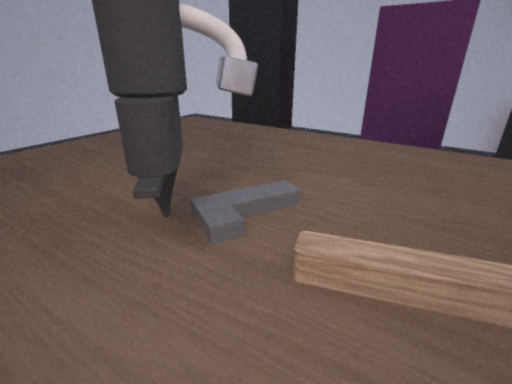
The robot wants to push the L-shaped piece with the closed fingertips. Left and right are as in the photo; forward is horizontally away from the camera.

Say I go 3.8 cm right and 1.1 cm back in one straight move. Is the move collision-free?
No
